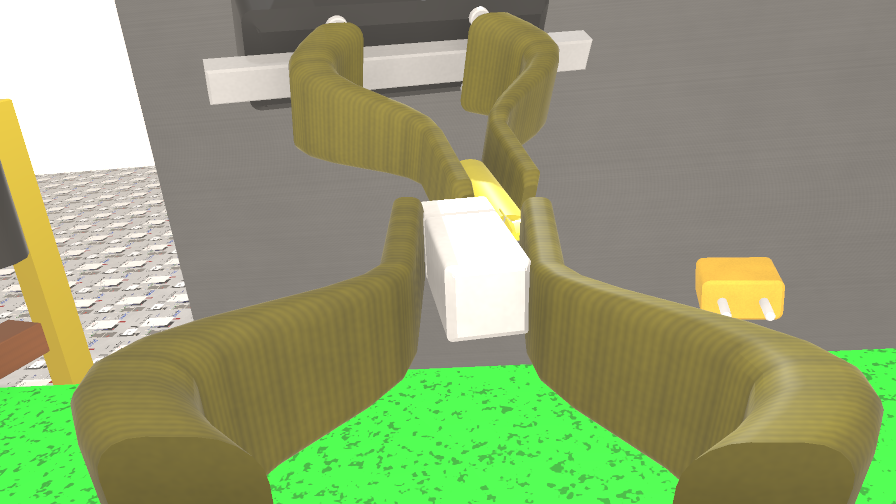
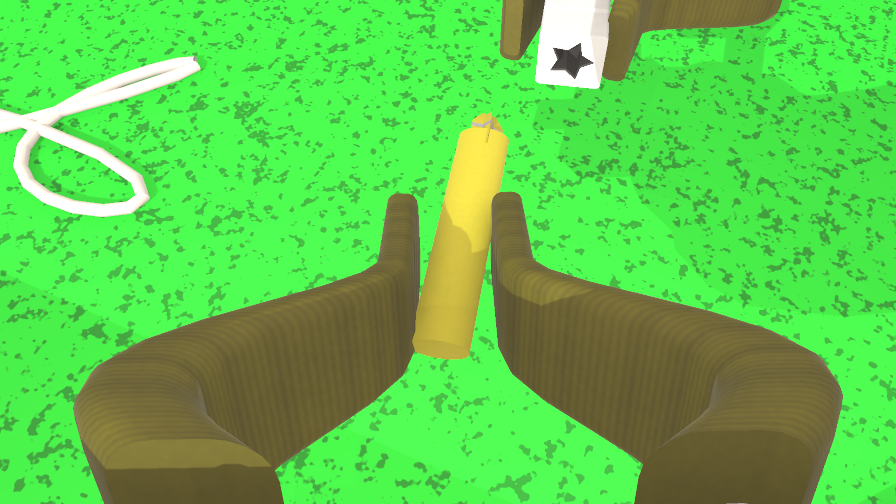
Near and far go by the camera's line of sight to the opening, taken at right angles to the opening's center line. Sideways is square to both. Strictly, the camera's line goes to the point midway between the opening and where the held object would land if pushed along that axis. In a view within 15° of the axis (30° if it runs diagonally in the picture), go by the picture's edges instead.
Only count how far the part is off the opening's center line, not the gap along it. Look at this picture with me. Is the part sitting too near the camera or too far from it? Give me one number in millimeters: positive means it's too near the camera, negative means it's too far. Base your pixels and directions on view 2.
-5.8 mm
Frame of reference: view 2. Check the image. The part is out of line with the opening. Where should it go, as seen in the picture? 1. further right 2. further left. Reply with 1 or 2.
1
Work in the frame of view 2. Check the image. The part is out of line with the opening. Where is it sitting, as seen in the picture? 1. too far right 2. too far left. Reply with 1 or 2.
2
